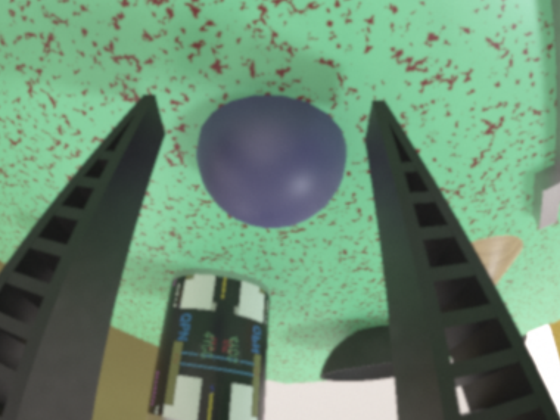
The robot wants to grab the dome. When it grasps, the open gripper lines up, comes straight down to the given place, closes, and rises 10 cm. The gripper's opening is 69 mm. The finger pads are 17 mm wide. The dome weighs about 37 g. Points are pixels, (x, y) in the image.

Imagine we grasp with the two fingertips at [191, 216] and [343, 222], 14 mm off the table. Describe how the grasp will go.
It slips out as the fingers close.
